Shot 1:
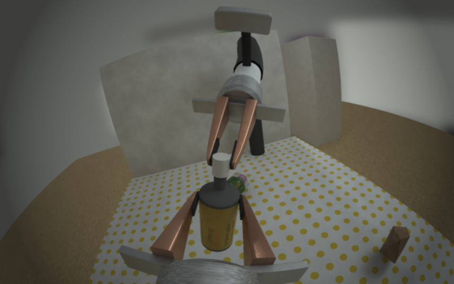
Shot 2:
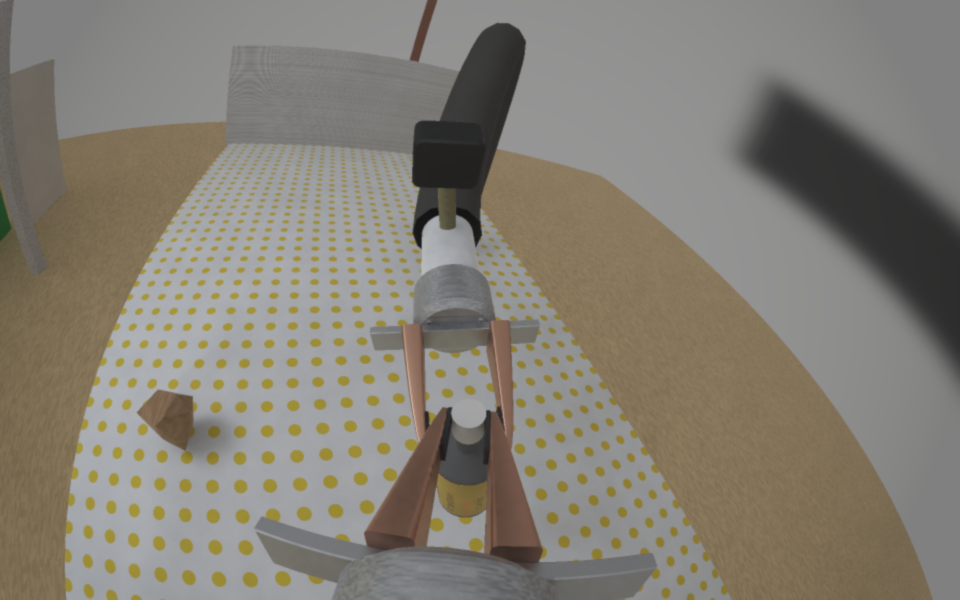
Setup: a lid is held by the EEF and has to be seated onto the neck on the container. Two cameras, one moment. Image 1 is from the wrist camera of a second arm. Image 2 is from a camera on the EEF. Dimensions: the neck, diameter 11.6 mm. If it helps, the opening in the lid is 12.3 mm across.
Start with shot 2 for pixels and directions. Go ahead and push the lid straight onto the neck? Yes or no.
Yes. It's lined up and straight, so guide it straight on.

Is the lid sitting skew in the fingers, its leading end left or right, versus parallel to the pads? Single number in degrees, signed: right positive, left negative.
0
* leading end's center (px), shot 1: (220, 173)
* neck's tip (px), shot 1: (220, 175)
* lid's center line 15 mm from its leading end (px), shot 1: (221, 158)
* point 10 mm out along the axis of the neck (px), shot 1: (221, 166)
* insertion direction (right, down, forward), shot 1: [-0.07, 0.93, 0.36]
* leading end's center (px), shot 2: (468, 430)
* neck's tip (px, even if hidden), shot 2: (467, 433)
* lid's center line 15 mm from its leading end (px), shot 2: (468, 414)
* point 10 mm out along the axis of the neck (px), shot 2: (468, 423)
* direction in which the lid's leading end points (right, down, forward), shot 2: [-0.05, 0.75, 0.66]
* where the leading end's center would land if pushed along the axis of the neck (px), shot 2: (468, 432)
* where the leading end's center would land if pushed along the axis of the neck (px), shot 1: (220, 176)
